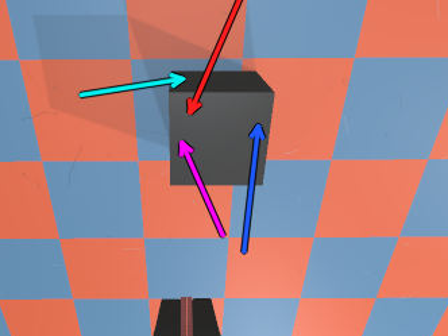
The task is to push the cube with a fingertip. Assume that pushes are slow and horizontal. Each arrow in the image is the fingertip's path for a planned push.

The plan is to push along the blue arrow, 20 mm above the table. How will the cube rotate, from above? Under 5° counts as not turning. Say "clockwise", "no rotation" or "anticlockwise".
anticlockwise
